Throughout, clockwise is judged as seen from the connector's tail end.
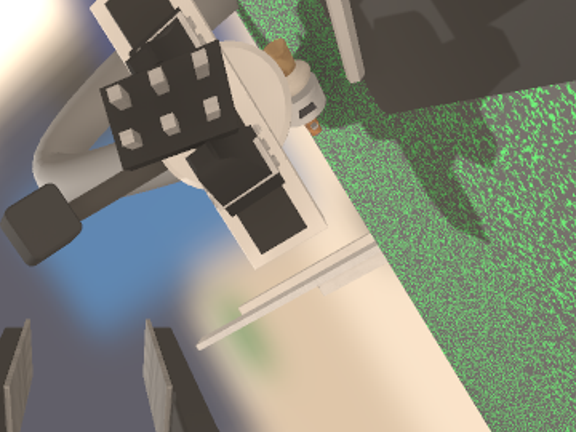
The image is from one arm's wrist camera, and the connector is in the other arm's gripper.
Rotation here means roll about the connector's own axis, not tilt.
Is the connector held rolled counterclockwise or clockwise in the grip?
counterclockwise
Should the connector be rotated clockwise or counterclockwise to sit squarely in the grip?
clockwise
